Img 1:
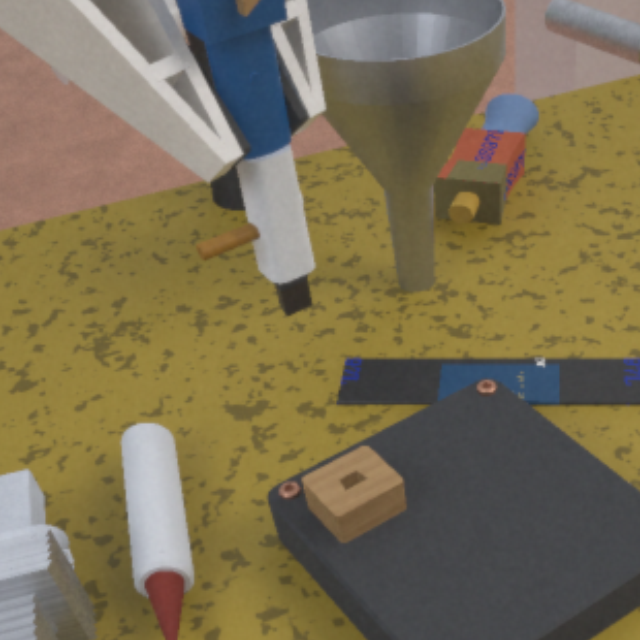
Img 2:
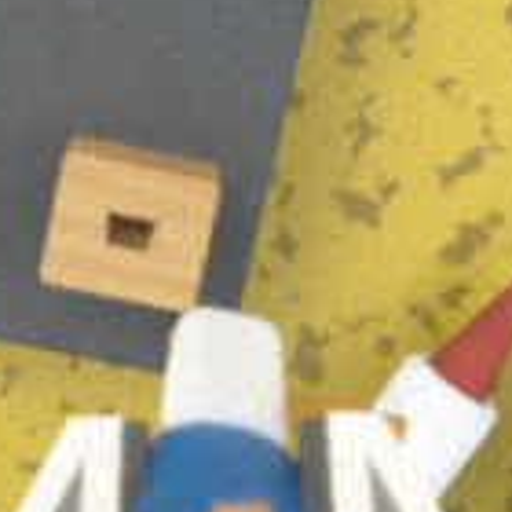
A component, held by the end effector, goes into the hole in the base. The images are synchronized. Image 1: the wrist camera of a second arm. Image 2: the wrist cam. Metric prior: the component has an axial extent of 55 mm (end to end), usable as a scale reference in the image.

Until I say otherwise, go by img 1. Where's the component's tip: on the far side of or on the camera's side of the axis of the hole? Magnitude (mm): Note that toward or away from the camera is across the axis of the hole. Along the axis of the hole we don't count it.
camera's side, 11 mm

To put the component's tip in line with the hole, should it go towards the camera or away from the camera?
away

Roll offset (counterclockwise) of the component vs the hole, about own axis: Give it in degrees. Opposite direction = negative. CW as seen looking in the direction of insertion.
0

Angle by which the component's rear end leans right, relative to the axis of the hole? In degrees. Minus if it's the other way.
0

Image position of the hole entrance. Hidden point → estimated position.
(352, 479)

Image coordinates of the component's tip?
(295, 307)

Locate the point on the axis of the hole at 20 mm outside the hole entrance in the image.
(339, 410)

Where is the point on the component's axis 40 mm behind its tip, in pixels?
(243, 58)

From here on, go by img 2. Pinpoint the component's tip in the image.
(222, 328)

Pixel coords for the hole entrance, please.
(129, 232)

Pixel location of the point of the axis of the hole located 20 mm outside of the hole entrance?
(120, 284)

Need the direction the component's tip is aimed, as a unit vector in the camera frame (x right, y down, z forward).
[0.01, -0.22, 0.98]

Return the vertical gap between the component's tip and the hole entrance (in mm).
53 mm

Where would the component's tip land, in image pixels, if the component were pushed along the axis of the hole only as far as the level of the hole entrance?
(219, 180)

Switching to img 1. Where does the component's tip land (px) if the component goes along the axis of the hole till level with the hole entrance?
(339, 517)

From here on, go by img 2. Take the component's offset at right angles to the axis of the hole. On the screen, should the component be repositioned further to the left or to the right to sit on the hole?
It should be repositioned further to the left.

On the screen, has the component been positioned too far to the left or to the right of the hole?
It has been positioned too far to the right.

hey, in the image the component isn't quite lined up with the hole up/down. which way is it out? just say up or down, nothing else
up

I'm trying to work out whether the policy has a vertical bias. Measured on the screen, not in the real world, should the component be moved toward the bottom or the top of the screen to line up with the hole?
Bottom
